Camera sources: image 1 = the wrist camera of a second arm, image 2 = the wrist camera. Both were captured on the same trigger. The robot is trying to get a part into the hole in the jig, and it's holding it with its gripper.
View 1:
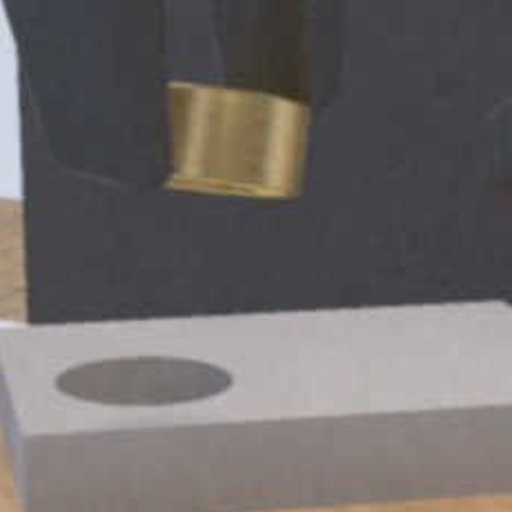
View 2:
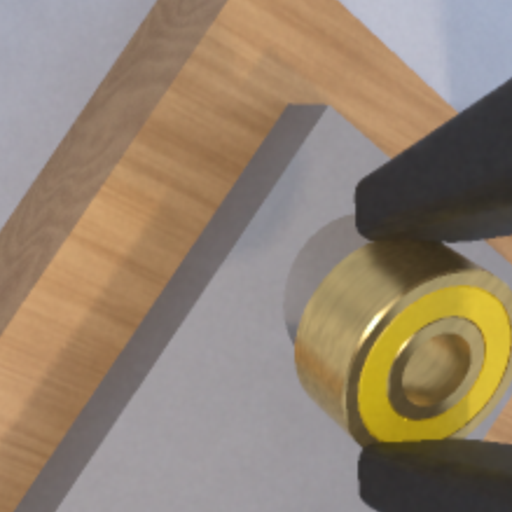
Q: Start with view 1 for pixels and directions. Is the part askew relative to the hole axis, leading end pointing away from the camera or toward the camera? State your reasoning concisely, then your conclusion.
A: If it were straight, the part would be seen about 81° from end-on
It's seen about 94° from end-on
Its tail end leans 94 - 81 = 13° away from the camera, so its leading end points toward the camera
Answer: Toward
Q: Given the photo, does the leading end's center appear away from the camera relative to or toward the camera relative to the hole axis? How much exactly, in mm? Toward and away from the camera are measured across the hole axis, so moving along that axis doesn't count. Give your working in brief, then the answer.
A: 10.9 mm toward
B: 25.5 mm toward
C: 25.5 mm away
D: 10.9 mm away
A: View 1: leading end at [205, 185], hole at [144, 380]
View 2: leading end at [383, 328], hole at [359, 296]
Let g be the gap along the axis, d the offset away from view 1's camera, and s the offset to the right in view 1
s ≈ 8.4 mm
In view 1 it looks 24.7 mm out along the axis: 0.96 g + 0.28 d - 0.01 s = 24.7
In view 2 it looks 4.0 mm out along the axis: 0.53 g + 0.75 d - 0.38 s = 4.0
Solving: g = 29.0 mm, d = -10.9 mm
Answer: A
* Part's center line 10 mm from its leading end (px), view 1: [214, 106]
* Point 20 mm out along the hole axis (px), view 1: [141, 238]
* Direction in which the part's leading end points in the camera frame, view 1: [-0.12, 0.99, 0.09]
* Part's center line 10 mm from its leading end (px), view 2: [432, 366]
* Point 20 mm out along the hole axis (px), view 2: [436, 323]
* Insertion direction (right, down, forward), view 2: [-0.36, -0.21, 0.91]
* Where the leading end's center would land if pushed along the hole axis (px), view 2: [276, 288]
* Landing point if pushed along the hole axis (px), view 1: [206, 402]
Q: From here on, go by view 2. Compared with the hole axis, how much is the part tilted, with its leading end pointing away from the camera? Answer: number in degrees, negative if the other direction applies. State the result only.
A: -9
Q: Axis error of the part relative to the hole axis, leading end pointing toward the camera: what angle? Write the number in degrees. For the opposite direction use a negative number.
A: 9
